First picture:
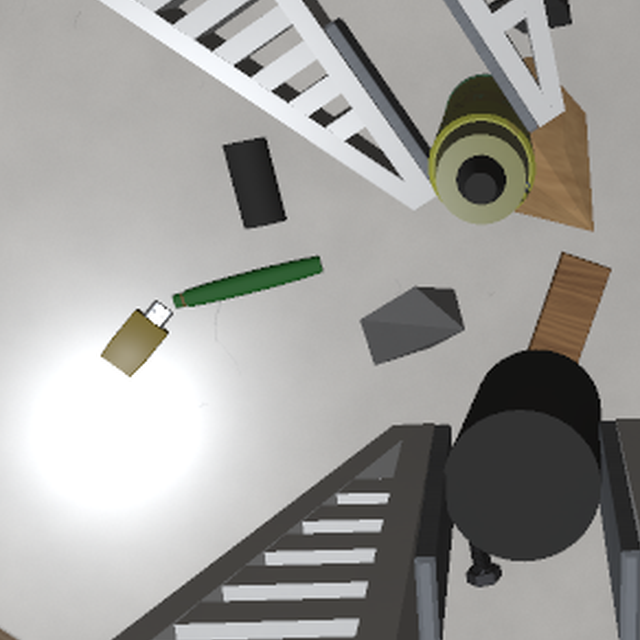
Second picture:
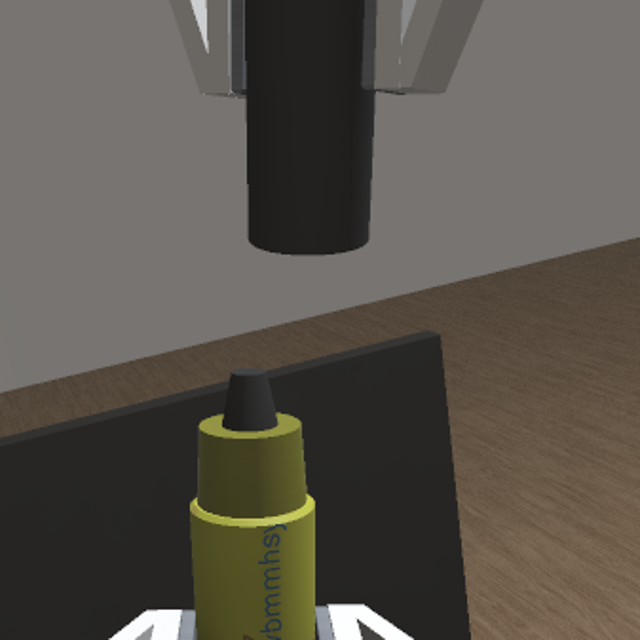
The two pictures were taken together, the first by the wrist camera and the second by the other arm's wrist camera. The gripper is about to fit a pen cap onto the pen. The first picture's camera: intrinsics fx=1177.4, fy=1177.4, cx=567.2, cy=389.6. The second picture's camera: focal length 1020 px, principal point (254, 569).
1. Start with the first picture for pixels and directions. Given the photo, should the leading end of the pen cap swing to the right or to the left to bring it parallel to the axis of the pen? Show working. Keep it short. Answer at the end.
Leading end at (537, 410)
30 mm back along its center line: (521, 486)
If it were straight, that would be at (547, 517)
The difference has a component of 25.3 px to the left
At about 10.09 px/mm, that's 25.3 / 10.09 = 2.5 mm
Its tail end leans asin(2.5 / 30) = 5° that way, so its leading end points to the right
Final answer: Left
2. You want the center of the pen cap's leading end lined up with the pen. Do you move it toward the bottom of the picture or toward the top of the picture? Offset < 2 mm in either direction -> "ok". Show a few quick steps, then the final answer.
Leading end at (537, 410), pen at (480, 188)
Gap along the axis ≈ 11.4 mm
Pushed straight on, it lands at (535, 380)
Its miss has a component of 192.5 px toward the bottom of the picture
Scale that way ≈ 7.54 px/mm
Offset = 192.5 / 7.54 = 25.5 mm
Final answer: Up
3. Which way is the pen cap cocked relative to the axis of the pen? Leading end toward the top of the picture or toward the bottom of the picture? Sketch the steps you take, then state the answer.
Leading end at (537, 410)
30 mm back along its center line: (521, 486)
If it were straight, that would be at (547, 517)
The difference has a component of 30.6 px toward the top of the picture
At about 9.17 px/mm, that's 30.6 / 9.17 = 3.3 mm
Its tail end leans asin(3.3 / 30) = 6° that way, so its leading end points toward the bottom of the picture
Final answer: Down
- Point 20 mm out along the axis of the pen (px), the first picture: (478, 220)
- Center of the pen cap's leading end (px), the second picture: (308, 240)
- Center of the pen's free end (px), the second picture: (248, 371)
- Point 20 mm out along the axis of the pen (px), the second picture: (243, 180)
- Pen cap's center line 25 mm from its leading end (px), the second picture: (311, 22)
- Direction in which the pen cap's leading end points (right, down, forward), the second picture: [0.01, 0.86, 0.52]
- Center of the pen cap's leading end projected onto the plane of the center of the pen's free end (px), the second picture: (308, 329)
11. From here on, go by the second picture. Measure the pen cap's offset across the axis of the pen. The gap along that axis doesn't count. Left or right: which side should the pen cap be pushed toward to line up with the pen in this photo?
left
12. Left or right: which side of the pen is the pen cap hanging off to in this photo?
right
